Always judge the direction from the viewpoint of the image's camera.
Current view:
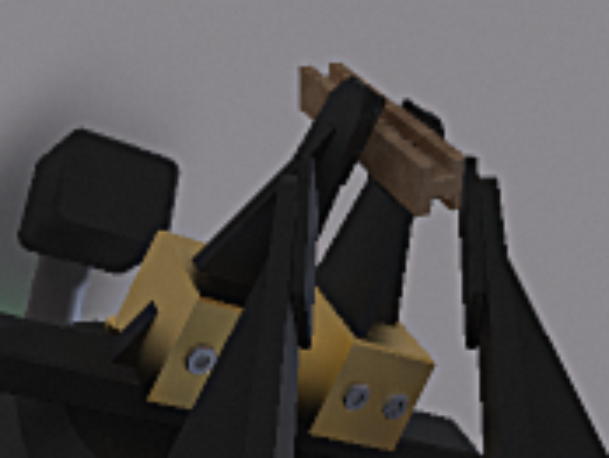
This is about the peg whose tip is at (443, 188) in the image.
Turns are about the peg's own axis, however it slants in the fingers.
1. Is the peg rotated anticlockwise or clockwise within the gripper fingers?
Anticlockwise

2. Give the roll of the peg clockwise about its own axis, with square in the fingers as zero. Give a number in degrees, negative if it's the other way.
-27.4
